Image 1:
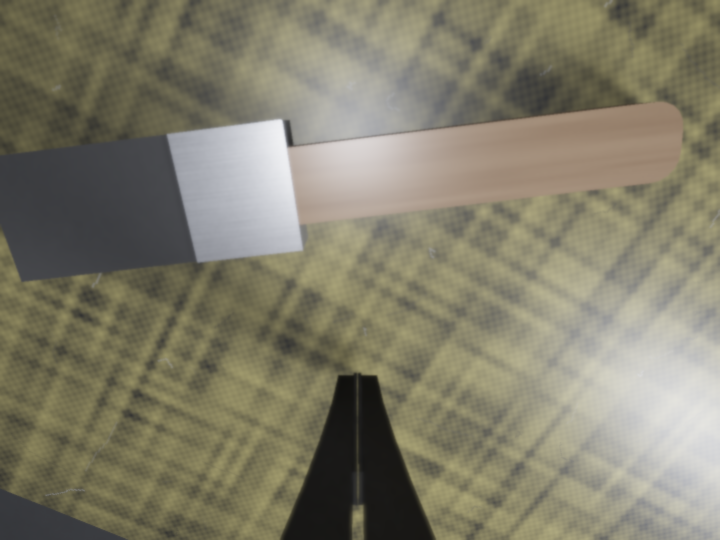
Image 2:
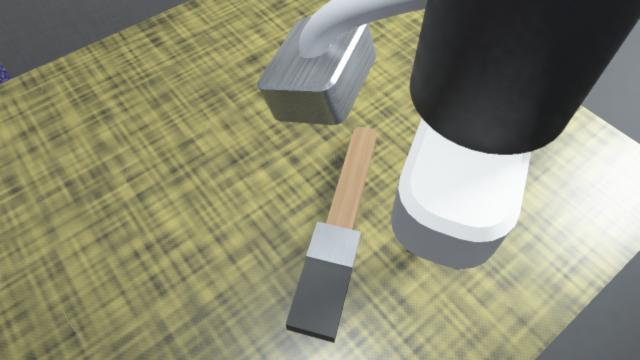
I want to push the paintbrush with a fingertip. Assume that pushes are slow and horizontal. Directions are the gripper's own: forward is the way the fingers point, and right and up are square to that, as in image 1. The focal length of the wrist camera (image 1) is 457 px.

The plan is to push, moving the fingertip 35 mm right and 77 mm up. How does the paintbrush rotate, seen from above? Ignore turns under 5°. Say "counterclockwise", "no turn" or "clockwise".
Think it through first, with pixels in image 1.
The push goes from [357, 385] to [508, 97].
In image 1, it goes mostly up.
The center of mass is at [300, 183].
The push's line passes right of the center of mass.
Pushing up, right of the center of mass, turns it counterclockwise.
Answer: counterclockwise
